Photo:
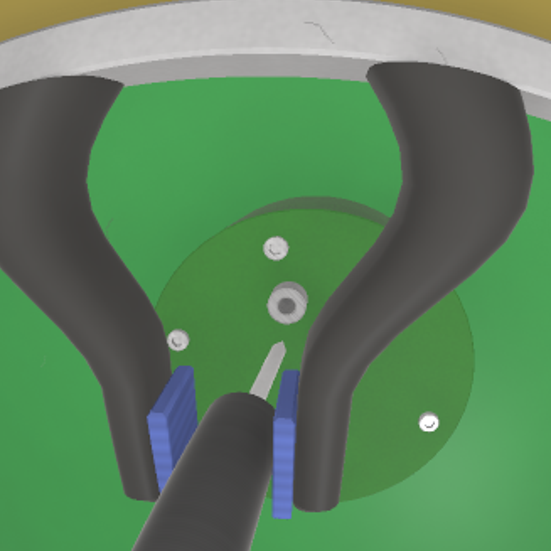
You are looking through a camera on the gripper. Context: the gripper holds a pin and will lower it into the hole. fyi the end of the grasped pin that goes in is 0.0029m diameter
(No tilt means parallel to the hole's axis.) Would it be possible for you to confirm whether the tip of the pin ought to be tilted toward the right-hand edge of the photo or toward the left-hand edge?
It ought to be tilted toward the left-hand edge.
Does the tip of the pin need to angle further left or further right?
Further left
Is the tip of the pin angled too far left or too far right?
Too far right
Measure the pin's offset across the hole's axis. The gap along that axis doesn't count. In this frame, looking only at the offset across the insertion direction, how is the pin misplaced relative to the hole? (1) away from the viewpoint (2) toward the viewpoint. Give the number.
1
